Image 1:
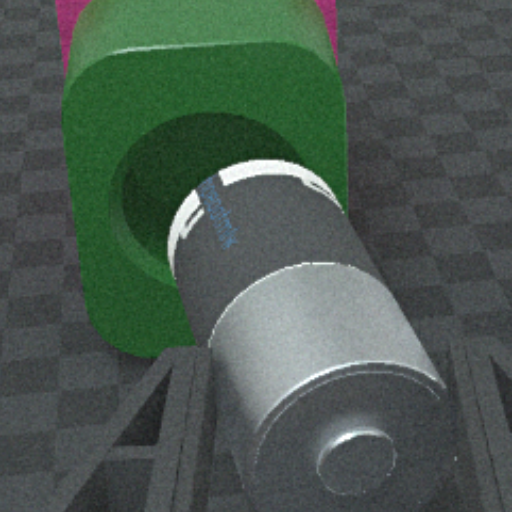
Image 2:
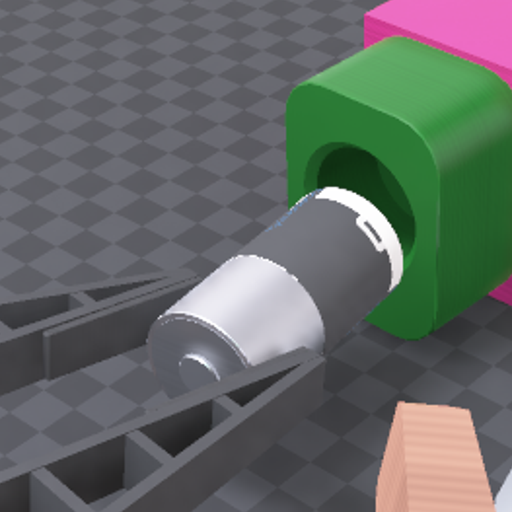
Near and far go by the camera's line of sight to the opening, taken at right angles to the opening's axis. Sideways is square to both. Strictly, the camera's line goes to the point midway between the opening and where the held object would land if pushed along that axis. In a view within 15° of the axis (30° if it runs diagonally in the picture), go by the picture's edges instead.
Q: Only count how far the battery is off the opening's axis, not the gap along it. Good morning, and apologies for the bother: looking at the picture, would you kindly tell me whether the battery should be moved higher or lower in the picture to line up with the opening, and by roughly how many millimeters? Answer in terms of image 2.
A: Higher, by 5 mm
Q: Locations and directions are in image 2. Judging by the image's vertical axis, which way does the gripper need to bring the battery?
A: Up
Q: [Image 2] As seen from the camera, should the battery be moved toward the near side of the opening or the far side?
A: far
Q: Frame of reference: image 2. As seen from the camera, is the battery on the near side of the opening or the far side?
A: near
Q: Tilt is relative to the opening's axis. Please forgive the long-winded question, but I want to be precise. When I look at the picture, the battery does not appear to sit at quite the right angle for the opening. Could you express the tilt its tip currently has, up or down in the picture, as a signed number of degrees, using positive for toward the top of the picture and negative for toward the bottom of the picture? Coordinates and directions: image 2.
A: +6.8°
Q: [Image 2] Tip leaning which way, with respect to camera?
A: Away from the camera.
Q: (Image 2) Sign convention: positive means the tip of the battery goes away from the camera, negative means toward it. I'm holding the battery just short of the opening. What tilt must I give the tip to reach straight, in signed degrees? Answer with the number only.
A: -6.8
